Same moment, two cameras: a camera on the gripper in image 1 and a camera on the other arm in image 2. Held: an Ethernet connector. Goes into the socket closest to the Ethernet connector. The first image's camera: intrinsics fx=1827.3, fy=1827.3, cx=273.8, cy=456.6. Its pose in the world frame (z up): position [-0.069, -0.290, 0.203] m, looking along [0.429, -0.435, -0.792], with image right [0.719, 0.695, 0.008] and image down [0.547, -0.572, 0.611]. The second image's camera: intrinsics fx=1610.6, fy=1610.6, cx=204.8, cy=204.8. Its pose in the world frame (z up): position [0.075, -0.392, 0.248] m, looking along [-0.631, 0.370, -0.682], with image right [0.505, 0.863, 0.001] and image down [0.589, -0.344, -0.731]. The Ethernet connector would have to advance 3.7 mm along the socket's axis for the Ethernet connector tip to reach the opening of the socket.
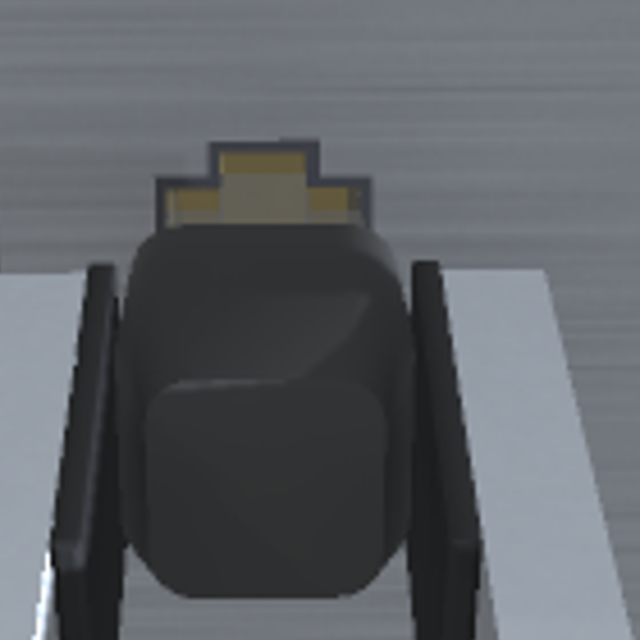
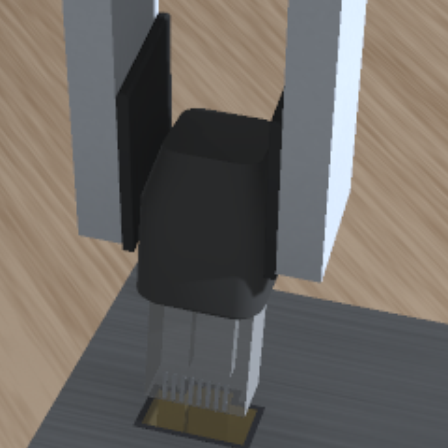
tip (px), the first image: [264, 261]
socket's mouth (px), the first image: [264, 241]
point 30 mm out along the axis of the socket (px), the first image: [265, 432]
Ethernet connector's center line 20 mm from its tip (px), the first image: [265, 384]
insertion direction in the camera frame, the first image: [-0.01, -0.41, 0.91]
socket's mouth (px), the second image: [199, 416]
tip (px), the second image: [201, 391]
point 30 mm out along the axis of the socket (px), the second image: [217, 189]
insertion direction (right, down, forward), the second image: [-0.06, 0.86, 0.50]
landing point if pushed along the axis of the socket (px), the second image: [199, 417]
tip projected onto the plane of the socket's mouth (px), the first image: [264, 243]

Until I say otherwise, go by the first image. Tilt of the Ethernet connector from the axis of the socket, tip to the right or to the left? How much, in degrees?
0°

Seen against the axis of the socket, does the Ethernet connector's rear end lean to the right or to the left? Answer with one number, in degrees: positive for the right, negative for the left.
0

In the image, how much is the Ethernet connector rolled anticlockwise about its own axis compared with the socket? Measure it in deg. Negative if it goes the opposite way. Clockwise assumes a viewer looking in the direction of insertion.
0

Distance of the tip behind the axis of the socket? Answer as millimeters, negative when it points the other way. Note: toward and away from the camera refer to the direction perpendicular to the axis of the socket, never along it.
0.1

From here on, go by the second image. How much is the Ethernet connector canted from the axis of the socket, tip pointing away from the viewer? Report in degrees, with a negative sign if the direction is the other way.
0
